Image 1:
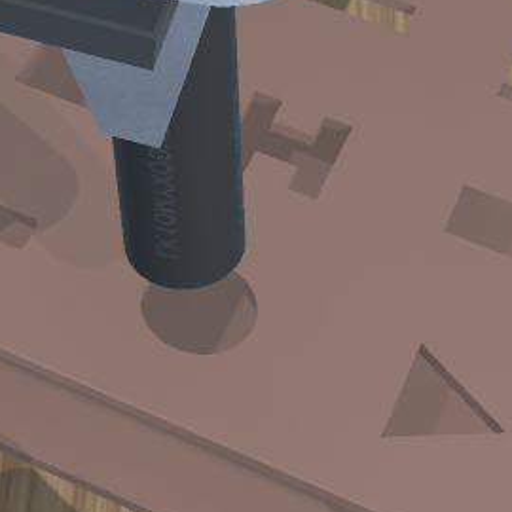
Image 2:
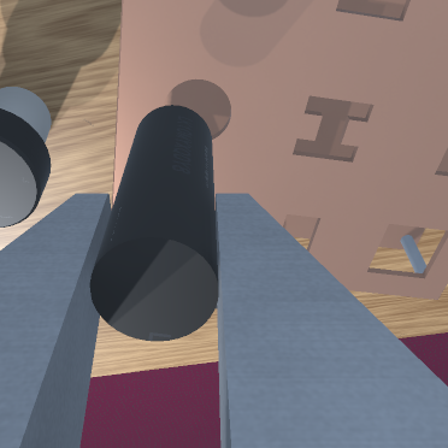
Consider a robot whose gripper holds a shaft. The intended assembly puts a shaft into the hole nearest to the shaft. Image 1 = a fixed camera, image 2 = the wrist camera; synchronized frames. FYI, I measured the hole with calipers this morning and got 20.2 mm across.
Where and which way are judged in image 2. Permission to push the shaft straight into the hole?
No. Swing the shaft's back end 8° farther from the camera, pivoting on its tip. Shift the shaft 6.1 mm right and 2.7 mm farther from the camera. Then push it straight in.
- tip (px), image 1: x=184, y=241
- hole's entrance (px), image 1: x=198, y=305
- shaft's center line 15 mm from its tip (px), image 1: x=179, y=181
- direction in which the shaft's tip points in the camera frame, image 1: [0.14, 0.72, 0.68]
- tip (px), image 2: x=173, y=143
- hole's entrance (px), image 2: x=197, y=112
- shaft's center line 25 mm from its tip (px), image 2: x=168, y=184
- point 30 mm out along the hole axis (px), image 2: x=196, y=164
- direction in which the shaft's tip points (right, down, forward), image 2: [0.00, -0.52, 0.86]
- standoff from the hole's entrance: 24.4 mm
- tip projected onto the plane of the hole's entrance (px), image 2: x=176, y=102
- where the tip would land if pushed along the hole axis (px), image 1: x=173, y=327
